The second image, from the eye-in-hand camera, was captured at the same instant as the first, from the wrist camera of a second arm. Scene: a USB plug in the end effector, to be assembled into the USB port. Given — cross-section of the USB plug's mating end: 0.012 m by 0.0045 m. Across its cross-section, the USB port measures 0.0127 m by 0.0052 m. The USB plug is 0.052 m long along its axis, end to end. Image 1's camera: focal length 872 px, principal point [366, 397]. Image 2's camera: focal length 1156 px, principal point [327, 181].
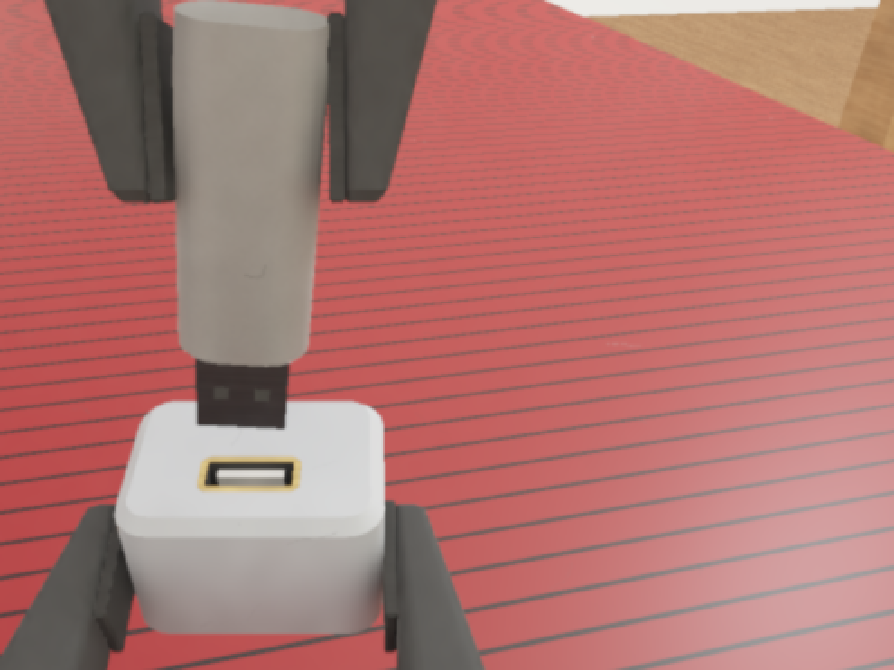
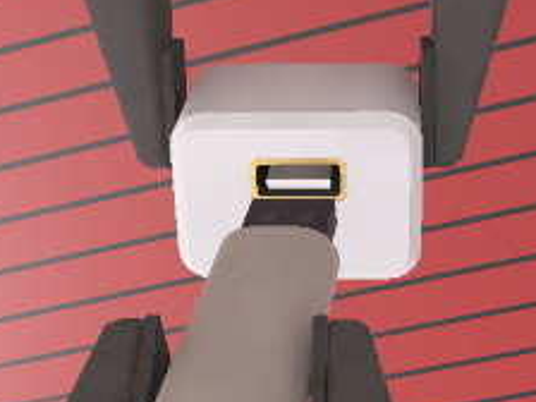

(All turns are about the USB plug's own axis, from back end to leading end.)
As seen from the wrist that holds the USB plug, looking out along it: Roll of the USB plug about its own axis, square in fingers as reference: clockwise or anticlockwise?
anticlockwise

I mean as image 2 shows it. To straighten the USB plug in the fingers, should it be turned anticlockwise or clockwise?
clockwise
